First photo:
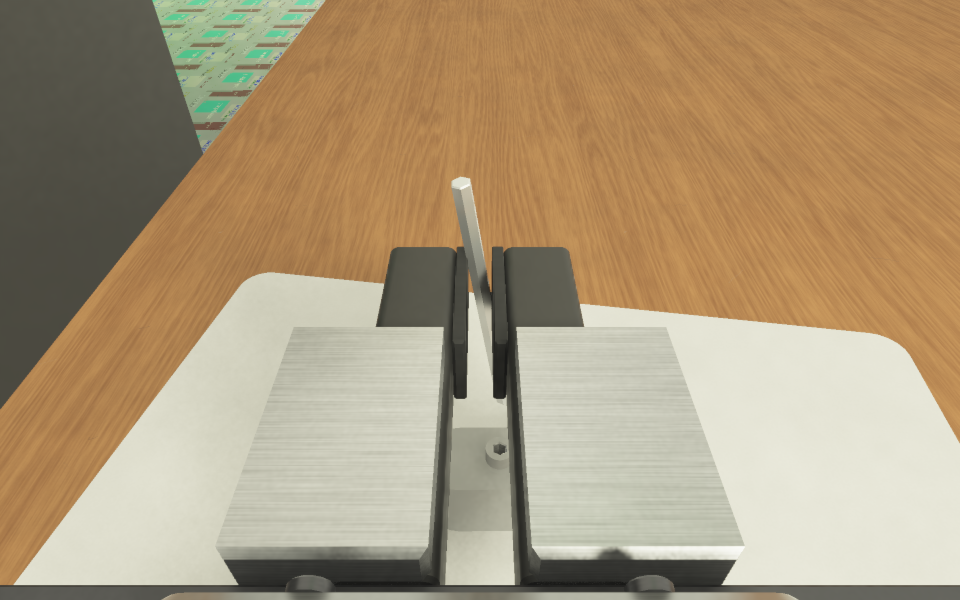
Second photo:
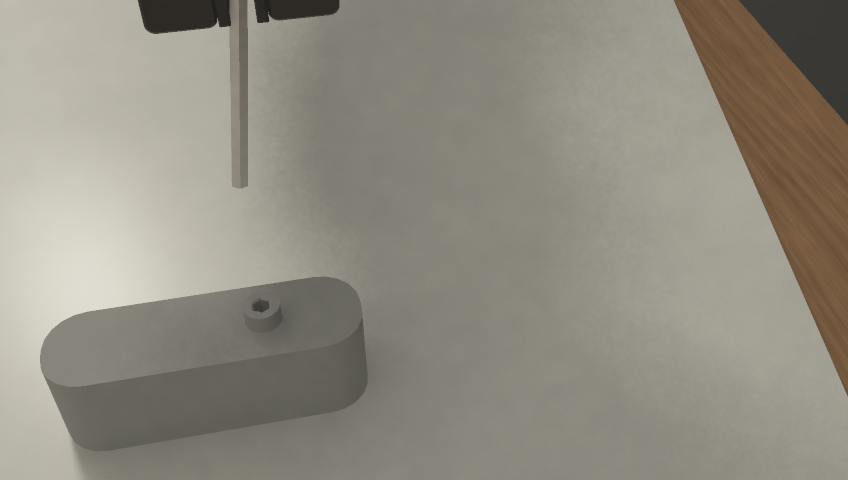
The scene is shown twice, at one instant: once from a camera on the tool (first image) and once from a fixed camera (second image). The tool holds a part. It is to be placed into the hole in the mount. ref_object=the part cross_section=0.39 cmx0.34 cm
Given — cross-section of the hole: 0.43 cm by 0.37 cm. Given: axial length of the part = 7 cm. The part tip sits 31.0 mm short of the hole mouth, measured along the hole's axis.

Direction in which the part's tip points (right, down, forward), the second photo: [-0.10, 0.81, 0.57]
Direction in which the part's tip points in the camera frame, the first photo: [0.14, 0.68, 0.72]
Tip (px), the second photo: [239, 184]
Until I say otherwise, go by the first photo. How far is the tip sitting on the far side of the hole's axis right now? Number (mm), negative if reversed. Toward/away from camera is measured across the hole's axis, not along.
-6.4
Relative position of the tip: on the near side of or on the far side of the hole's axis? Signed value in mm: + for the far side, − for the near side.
-6.4
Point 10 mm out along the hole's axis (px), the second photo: [255, 274]
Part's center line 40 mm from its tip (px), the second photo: [238, 7]
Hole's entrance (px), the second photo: [261, 305]
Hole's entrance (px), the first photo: [499, 448]
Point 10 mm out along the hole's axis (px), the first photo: [500, 428]
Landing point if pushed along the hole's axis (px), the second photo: [258, 285]
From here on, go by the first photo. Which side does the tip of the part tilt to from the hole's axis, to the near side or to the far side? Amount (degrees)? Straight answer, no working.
Far side, 7 deg
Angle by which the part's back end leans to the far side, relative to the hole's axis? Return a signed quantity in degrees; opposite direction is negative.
-7
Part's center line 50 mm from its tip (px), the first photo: [476, 263]
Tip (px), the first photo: [503, 399]
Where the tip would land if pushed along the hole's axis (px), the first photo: [500, 466]
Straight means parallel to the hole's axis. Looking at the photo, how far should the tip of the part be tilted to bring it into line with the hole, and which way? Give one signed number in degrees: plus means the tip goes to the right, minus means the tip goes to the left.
-8°
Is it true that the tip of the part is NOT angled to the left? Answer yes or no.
yes
